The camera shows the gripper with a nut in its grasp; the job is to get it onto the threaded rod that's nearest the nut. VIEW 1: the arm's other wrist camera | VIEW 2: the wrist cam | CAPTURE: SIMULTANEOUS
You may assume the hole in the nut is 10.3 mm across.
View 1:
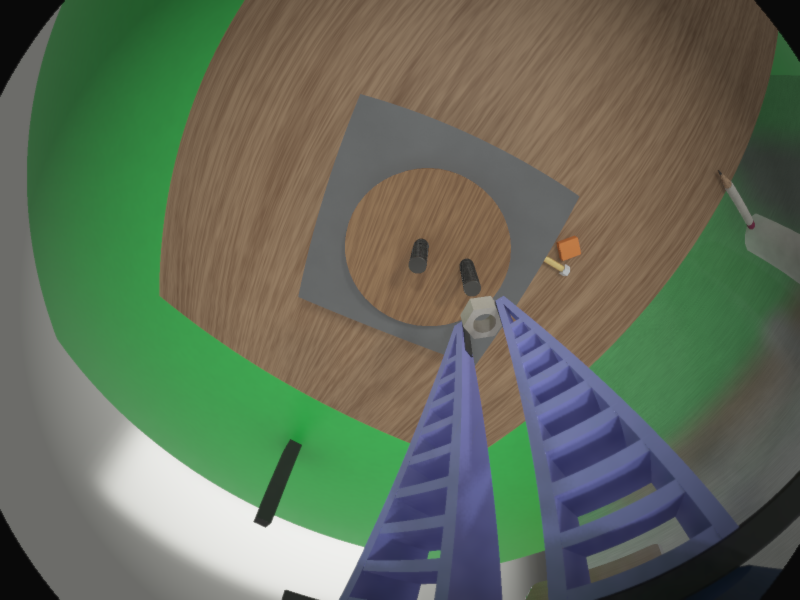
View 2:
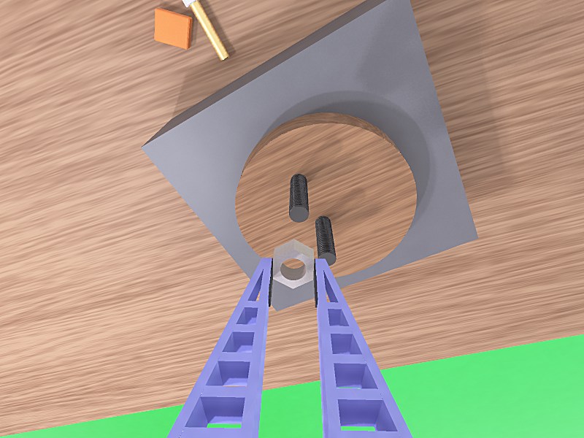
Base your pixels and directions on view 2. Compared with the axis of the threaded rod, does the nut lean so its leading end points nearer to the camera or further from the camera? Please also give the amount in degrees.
further, 9°

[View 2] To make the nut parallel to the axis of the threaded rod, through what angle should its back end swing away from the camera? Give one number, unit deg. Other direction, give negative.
+9

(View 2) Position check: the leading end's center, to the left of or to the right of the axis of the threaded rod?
left

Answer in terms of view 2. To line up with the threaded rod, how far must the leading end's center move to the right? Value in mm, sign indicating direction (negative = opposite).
+2.3

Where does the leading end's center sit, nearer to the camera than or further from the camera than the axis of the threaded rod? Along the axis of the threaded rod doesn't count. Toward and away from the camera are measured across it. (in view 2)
further

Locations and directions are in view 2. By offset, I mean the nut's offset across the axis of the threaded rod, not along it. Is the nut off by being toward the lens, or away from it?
Away from the lens, 2.2 mm.
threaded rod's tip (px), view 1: (472, 288)
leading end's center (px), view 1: (480, 311)
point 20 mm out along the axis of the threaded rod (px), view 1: (476, 306)
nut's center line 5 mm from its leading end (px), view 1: (482, 318)
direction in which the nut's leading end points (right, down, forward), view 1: [-0.01, -0.57, 0.82]
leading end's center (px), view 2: (293, 258)
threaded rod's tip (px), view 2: (298, 214)
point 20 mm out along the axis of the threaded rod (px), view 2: (299, 239)
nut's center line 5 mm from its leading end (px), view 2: (293, 264)
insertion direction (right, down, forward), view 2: [0.01, -0.55, 0.83]
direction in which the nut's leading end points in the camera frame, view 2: [0.03, -0.42, 0.91]
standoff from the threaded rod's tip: 29.9 mm
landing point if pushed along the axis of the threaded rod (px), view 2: (294, 218)
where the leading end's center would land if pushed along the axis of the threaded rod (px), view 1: (473, 283)
